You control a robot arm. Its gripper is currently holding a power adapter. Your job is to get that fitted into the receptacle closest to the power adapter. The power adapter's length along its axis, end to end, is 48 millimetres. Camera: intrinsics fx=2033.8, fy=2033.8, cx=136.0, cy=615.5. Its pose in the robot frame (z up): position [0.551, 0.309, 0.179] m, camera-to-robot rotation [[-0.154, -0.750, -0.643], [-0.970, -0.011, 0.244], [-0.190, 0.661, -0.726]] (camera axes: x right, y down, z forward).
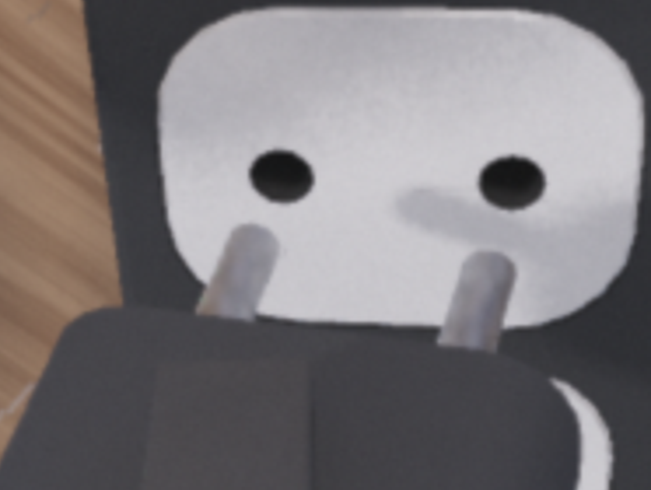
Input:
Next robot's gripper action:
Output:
Tilt the power adapter's rear end 7° right and 4° towards the camera, pivoting on its tip. Move the power adapter 0.9 mm right and 0.8 mm away from the camera. Then push it straight in.

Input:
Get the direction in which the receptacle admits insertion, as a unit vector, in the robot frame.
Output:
[0.12, -0.01, -0.99]

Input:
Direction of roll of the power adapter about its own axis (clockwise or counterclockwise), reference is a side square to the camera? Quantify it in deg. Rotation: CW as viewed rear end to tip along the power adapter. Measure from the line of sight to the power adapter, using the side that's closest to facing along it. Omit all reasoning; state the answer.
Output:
counterclockwise, 17°

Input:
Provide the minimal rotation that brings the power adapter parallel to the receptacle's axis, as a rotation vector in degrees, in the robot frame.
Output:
[8, 2, 1]

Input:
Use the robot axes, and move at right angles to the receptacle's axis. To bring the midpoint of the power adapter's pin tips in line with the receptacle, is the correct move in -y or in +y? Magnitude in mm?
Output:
-y, 0.7 mm
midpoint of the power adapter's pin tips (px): (371, 253)
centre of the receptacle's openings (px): (395, 180)
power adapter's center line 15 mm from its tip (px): (323, 384)
